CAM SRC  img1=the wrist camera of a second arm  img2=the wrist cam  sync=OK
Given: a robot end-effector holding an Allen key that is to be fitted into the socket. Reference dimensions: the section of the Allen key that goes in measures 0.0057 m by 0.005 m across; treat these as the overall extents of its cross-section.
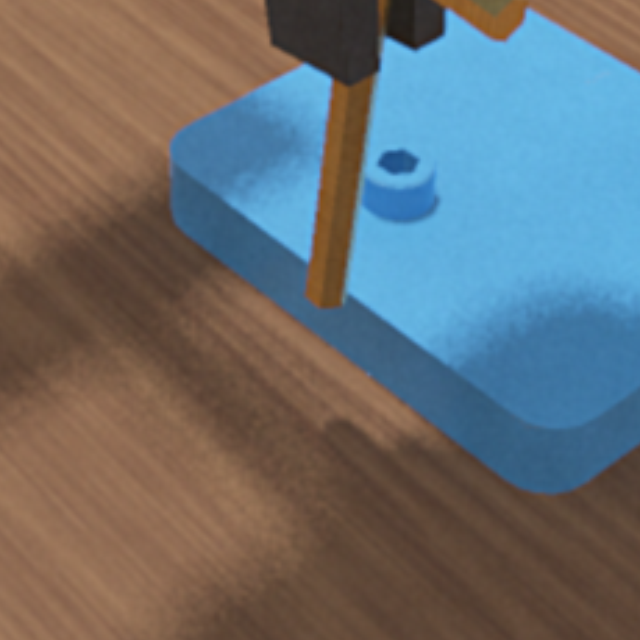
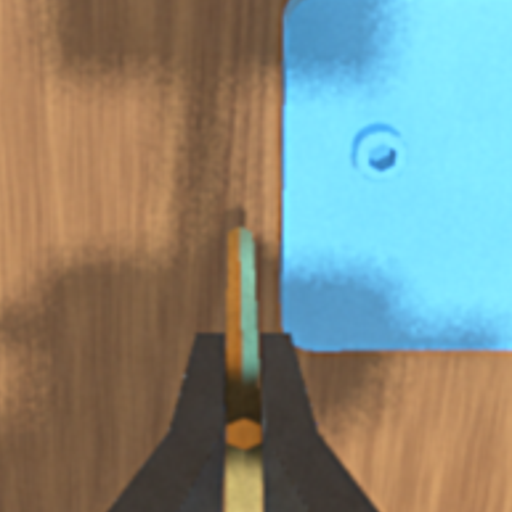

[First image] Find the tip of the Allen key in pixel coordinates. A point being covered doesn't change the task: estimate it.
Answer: (326, 296)
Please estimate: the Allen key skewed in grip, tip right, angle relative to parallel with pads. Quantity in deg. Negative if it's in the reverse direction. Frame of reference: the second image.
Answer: -1
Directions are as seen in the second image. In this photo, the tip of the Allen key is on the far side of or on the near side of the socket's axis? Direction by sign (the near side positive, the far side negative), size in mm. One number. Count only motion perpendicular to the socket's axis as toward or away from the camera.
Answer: -10
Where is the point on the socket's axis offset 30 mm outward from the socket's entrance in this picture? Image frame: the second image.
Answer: (412, 219)
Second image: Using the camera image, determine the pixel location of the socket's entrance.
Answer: (382, 157)
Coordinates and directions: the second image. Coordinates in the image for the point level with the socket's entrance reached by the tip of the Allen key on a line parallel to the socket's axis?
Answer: (240, 231)
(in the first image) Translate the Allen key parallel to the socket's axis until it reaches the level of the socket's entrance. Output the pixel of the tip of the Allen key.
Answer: (325, 311)
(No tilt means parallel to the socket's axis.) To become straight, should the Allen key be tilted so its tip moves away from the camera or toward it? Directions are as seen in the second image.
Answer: It should be tilted so its tip moves away from the camera.
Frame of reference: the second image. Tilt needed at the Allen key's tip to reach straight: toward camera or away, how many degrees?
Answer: Away, 6°
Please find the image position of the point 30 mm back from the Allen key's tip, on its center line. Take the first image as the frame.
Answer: (350, 119)
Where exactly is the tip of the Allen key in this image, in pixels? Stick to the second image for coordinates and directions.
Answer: (240, 237)
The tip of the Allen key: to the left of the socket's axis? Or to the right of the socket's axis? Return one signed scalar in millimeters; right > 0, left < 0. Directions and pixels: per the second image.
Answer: -32
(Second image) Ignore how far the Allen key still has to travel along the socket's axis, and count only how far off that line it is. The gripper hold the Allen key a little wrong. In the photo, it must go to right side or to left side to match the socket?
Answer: Right side
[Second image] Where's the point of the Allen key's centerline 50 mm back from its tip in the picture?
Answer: (243, 412)
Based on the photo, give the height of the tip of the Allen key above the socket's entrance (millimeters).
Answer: 3 mm
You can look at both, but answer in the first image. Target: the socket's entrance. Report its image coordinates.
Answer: (398, 162)
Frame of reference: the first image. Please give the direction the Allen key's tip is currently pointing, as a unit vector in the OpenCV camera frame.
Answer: [-0.07, 0.68, 0.73]
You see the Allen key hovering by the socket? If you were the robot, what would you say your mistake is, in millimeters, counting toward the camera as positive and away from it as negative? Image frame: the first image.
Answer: +32 mm
